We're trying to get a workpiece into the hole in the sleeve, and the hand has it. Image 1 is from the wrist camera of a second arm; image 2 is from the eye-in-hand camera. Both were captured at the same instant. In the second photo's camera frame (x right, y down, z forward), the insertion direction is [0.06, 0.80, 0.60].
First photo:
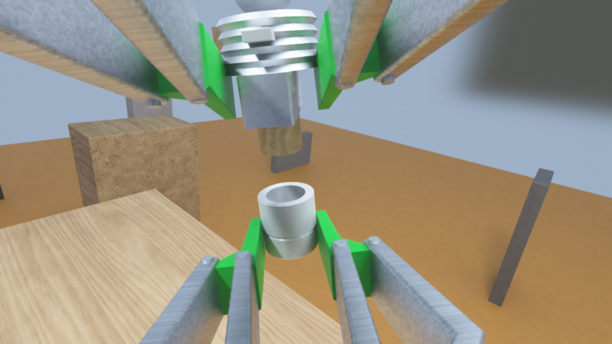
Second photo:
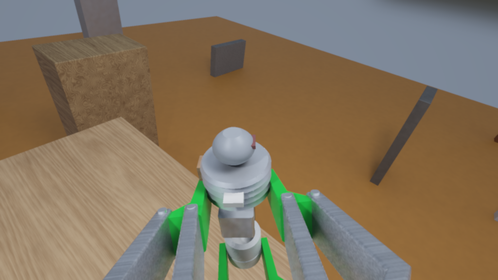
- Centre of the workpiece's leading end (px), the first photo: [281, 149]
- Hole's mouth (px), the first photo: [285, 193]
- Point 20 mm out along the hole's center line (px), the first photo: [281, 159]
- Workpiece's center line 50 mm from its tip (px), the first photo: [269, 45]
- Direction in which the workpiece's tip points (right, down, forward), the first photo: [0.09, 0.94, 0.34]
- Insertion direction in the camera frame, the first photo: [0.09, 0.94, 0.34]
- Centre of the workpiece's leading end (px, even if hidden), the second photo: [241, 217]
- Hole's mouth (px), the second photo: [242, 232]
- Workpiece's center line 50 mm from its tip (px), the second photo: [236, 171]
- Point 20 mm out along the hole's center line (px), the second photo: [240, 217]
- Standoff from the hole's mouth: 27.0 mm
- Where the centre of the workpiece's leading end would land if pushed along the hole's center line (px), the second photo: [243, 237]
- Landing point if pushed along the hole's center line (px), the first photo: [287, 196]
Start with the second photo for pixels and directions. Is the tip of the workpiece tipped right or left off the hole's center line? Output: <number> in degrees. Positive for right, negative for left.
0
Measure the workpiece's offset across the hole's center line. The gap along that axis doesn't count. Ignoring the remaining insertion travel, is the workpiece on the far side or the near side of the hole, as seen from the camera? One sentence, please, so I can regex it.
It is on the near side.
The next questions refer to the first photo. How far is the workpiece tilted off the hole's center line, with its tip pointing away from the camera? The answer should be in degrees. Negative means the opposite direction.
0
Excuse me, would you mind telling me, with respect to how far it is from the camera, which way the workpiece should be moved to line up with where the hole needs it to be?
Farther from the camera
